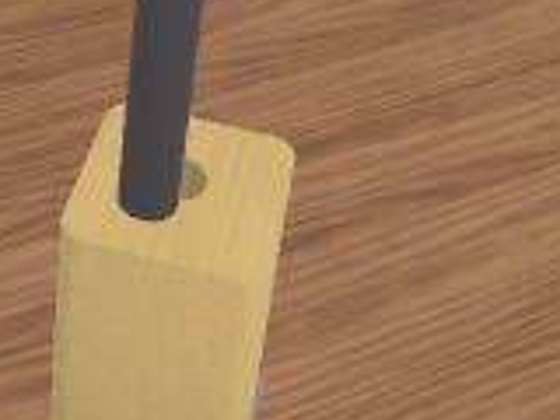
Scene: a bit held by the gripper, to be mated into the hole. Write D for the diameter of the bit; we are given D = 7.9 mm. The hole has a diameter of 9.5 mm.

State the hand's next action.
Tilt the bit's back end 2° to the far side, pivoting on its lower end. Move the bit 3.2 mm right and 15.2 mm to the far side. Then guide it straight in.
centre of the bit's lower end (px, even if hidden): (147, 203)
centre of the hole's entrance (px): (174, 177)
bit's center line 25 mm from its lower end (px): (164, 47)
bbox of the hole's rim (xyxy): [140, 154, 207, 200]
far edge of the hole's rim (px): (176, 155)
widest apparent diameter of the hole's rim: 68 px
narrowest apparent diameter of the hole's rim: 45 px
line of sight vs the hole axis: 49°
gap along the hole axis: 8.3 mm
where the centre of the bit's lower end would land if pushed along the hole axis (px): (142, 251)
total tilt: 2°
